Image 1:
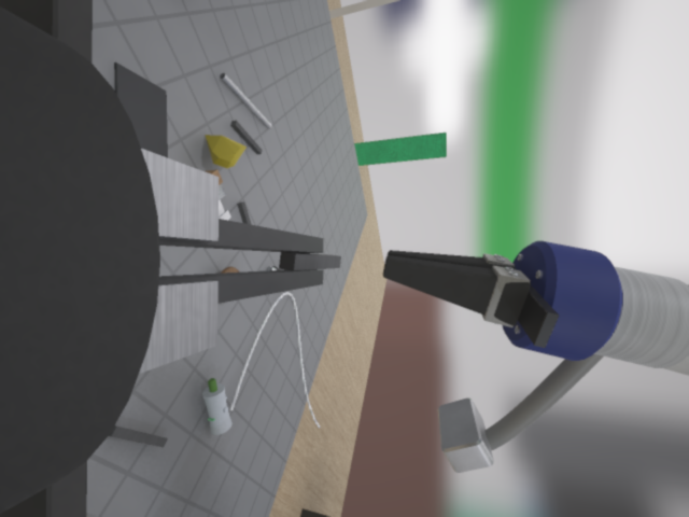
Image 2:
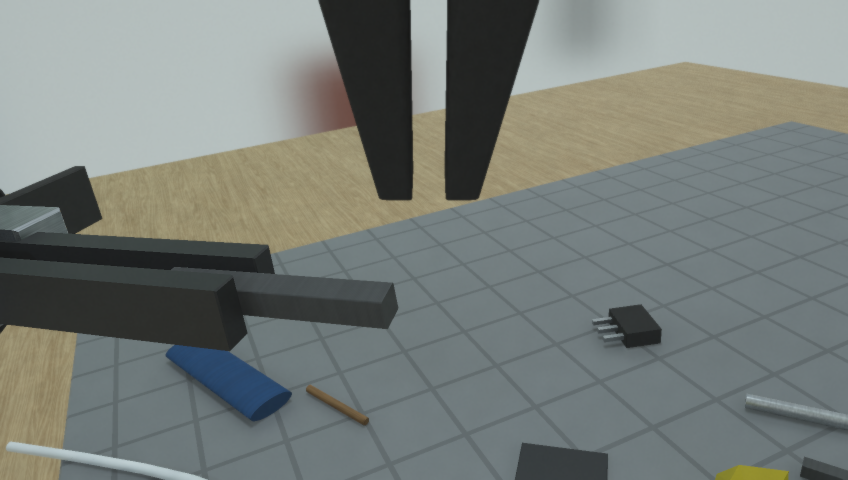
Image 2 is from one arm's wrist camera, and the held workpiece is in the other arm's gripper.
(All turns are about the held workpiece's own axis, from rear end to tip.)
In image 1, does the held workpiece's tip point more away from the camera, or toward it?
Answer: away
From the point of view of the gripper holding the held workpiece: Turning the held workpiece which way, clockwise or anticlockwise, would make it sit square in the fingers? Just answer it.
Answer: anticlockwise
